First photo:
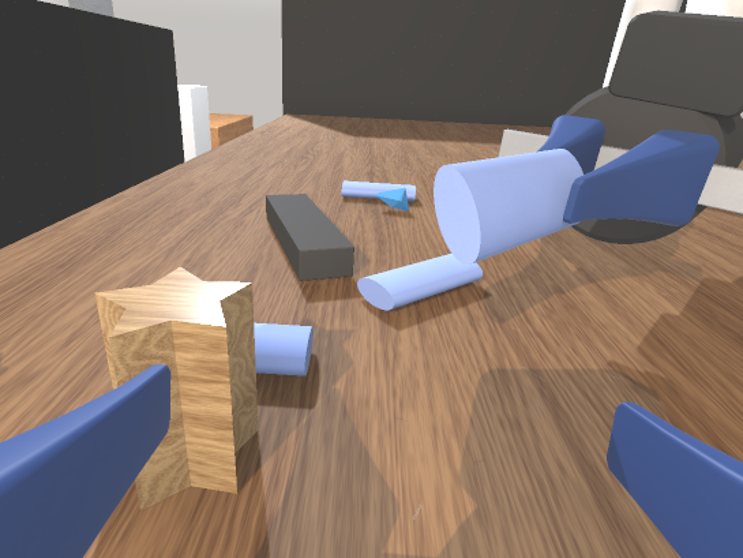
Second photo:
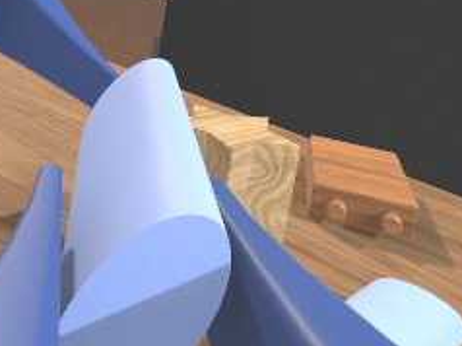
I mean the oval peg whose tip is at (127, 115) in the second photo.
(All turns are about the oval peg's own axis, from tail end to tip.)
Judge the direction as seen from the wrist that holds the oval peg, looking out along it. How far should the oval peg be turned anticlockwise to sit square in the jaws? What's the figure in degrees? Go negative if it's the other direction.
29

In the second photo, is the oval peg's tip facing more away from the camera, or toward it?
away

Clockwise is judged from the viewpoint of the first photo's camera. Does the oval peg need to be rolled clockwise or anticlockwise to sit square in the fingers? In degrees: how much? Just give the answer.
29° clockwise
